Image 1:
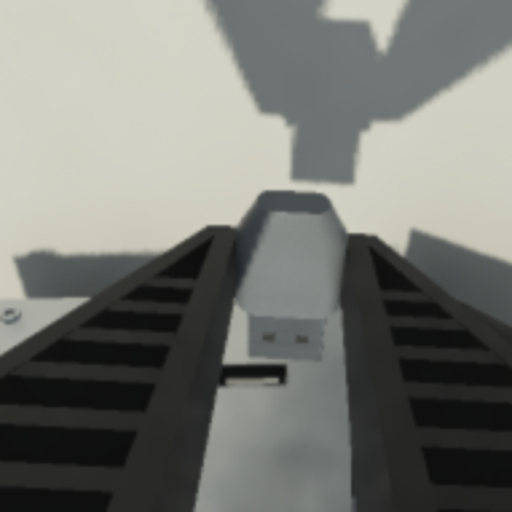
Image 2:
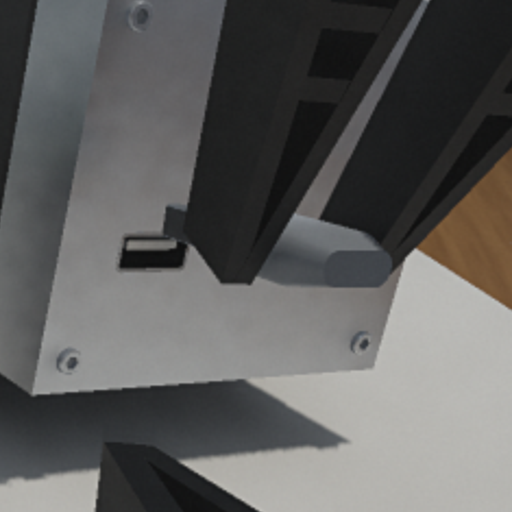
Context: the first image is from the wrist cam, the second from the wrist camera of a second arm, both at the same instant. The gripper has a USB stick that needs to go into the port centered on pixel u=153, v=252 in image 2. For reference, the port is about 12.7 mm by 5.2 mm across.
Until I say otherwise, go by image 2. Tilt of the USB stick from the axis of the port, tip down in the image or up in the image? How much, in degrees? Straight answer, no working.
4° down

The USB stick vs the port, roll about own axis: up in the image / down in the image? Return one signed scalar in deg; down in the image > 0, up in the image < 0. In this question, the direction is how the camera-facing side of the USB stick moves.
-1

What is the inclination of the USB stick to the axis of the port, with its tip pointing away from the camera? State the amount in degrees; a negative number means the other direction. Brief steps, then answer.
Tip at [199, 220]
30 mm back along its center line: [341, 264]
If it were straight, that would be at [352, 291]
The difference has a component of 21.1 px closer to the camera
At about 5.38 px/mm, that's 21.1 / 5.38 = 3.9 mm
Its rear end leans asin(3.9 / 30) = 7° that way, so its tip points farther from the camera
So: 7

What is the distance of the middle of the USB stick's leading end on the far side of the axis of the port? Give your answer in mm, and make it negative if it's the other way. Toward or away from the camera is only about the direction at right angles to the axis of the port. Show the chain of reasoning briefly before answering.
Image 2: tip at [199, 220], port at [153, 252]
Image 1: tip at [285, 349], port at [252, 374]
Let g be the gap along the axis, d the offset away from image 2's camera, and s the offset downward in image 2
s ≈ -6.8 mm
In image 2 it looks 3.5 mm out along the axis: 0.68 g + 0.73 d + 0.02 s = 3.5
In image 1 it looks 5.9 mm across the axis (right is positive): -0.88 d + 0.48 s = 5.9
Solving: g = 16.5 mm, d = -10.4 mm
So: -10.4
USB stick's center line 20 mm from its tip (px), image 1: [290, 266]
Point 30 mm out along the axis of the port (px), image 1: [237, 248]
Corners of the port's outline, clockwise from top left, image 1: [219, 365], [286, 364], [285, 384], [217, 385]
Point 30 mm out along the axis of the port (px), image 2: [287, 319]
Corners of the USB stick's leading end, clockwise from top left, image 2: [165, 203], [236, 206], [231, 237], [160, 235]
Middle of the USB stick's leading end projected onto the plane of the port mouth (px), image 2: [128, 188]
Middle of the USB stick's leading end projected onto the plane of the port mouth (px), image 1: [290, 415]

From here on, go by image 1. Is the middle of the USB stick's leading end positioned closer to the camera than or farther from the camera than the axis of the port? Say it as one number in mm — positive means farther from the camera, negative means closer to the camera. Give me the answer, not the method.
-10.8
